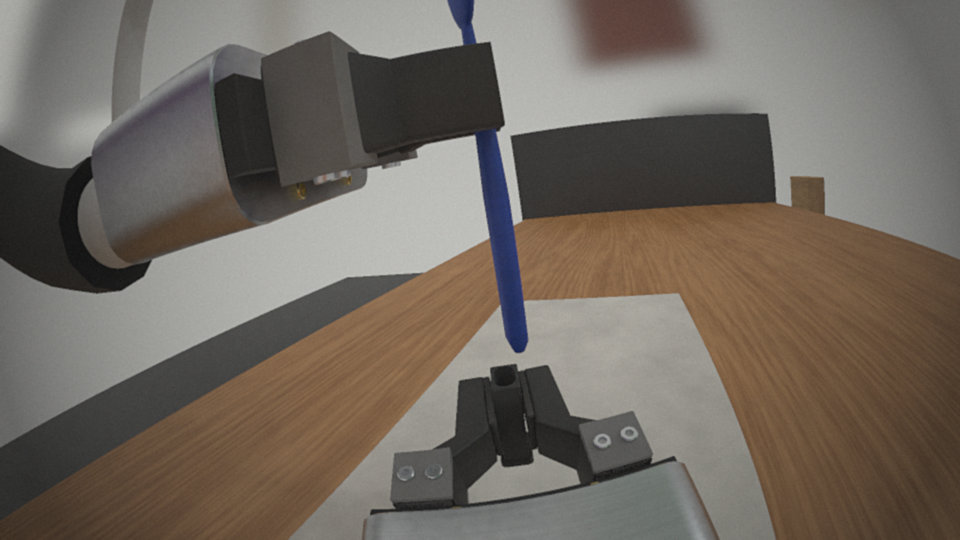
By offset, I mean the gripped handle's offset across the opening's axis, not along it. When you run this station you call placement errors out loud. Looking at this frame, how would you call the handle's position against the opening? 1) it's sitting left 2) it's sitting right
2
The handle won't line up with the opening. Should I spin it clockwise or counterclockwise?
Spin it 14° clockwise.
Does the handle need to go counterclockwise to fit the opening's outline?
No
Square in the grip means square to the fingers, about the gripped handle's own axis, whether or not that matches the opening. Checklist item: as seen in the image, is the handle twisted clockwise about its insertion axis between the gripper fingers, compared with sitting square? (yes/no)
No
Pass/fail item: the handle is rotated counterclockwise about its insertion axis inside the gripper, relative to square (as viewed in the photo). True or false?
True
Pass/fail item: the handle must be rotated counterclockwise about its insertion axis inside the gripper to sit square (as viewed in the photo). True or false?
False
